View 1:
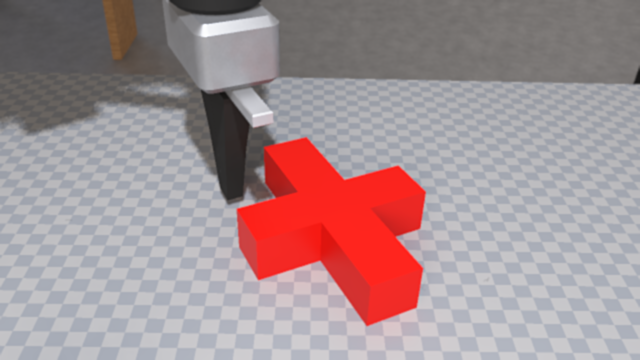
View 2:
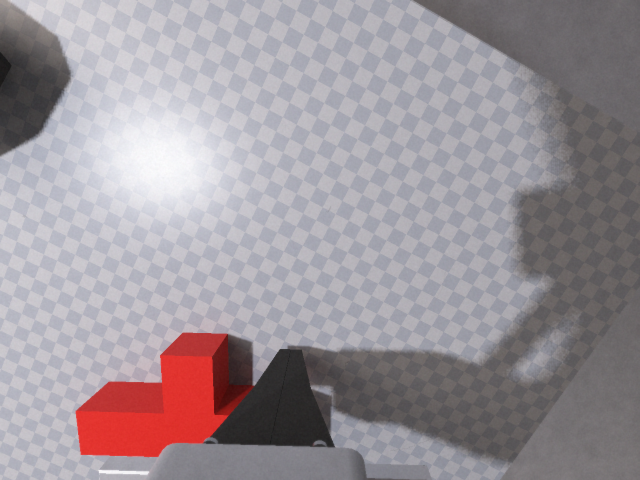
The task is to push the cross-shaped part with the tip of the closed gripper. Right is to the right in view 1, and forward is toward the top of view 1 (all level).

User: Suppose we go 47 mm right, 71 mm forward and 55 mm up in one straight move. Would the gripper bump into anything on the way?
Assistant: Yes
